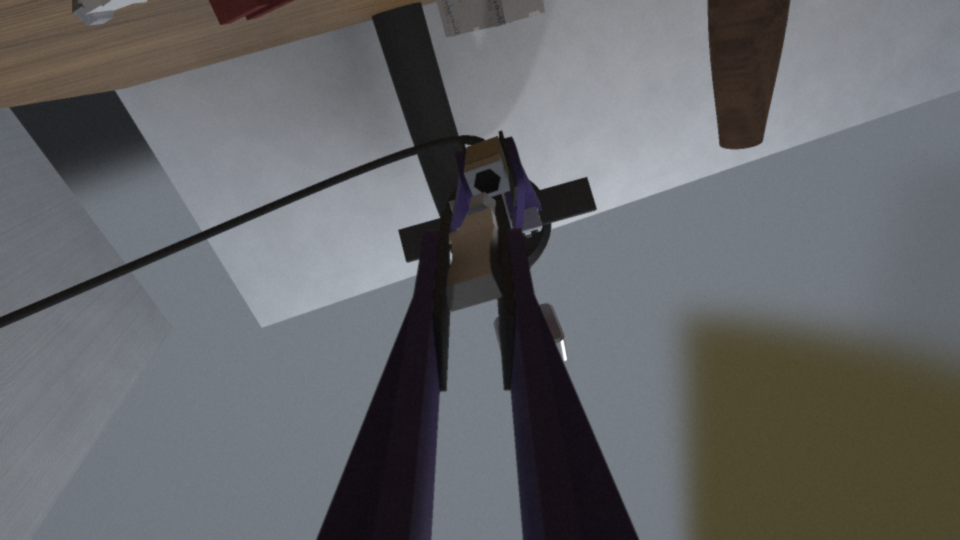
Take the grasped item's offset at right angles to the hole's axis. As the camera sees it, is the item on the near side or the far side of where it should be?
the near side

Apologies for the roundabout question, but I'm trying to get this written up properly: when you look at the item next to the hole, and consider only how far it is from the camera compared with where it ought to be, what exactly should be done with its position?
Move it farther from the camera

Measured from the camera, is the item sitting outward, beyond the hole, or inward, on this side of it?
Inward

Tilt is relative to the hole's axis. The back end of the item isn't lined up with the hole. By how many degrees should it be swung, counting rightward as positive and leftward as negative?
+2.7°

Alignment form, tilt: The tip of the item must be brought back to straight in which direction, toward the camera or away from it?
The tip must be brought back 2.3° toward the camera.

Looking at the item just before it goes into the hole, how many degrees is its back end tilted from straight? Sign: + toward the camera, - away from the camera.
+2.3°

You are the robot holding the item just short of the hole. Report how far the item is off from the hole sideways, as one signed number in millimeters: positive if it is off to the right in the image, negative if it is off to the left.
-2 mm

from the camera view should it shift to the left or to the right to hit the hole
to the right
